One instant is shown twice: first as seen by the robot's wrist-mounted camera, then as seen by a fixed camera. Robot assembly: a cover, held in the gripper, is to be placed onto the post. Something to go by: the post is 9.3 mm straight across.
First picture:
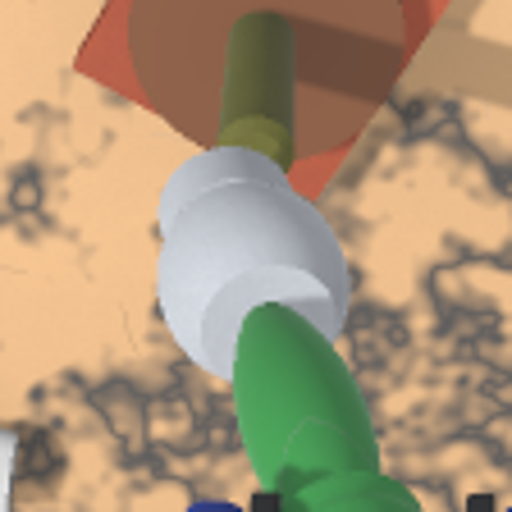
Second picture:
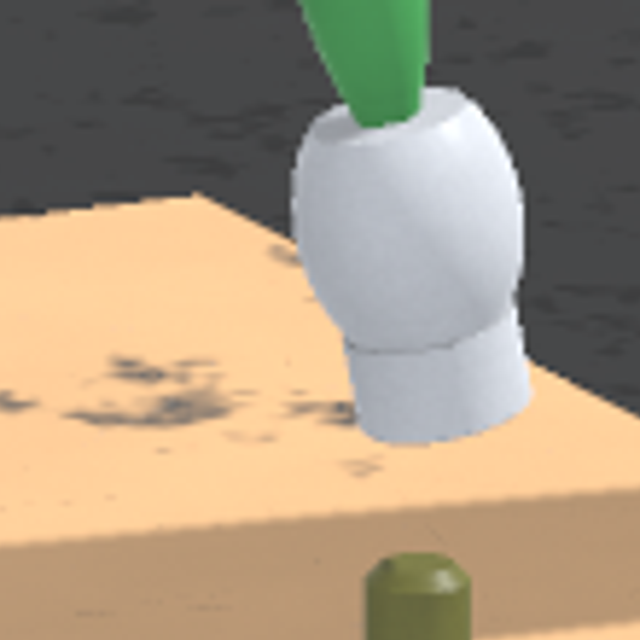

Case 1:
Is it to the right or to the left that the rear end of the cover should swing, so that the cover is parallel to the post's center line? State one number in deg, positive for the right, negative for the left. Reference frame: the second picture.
10

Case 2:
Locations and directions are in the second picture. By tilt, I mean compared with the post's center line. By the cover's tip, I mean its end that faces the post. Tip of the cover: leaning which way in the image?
Right

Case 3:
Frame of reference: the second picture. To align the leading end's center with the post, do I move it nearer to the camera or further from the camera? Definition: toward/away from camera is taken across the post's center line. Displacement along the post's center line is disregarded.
Nearer

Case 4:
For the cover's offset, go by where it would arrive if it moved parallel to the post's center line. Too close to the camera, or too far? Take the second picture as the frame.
Too far.

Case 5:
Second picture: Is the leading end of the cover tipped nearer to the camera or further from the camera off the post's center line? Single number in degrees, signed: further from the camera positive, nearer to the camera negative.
5

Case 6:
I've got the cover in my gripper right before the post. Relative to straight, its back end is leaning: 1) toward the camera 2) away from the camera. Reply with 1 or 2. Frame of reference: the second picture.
1

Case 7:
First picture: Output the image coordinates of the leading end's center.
(225, 207)

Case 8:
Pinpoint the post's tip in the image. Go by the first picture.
(255, 157)

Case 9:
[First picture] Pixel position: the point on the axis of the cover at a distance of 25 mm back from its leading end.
(266, 318)

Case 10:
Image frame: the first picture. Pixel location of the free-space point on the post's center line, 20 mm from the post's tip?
(250, 234)

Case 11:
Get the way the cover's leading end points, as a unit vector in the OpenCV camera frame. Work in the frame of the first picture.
[-0.22, -0.45, 0.86]

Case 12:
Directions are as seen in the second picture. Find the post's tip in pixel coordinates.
(417, 563)

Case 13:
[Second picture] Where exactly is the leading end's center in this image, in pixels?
(446, 412)

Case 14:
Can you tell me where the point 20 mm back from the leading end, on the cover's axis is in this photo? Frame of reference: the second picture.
(402, 190)

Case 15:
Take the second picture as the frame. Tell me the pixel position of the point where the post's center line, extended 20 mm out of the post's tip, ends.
(416, 335)

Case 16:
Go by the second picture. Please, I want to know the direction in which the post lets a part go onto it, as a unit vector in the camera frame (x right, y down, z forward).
[0.01, 0.92, 0.40]

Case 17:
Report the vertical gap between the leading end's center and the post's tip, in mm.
12.9 mm

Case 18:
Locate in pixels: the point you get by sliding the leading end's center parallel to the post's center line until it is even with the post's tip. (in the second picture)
(446, 557)

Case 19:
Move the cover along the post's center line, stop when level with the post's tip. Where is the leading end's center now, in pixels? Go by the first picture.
(229, 159)
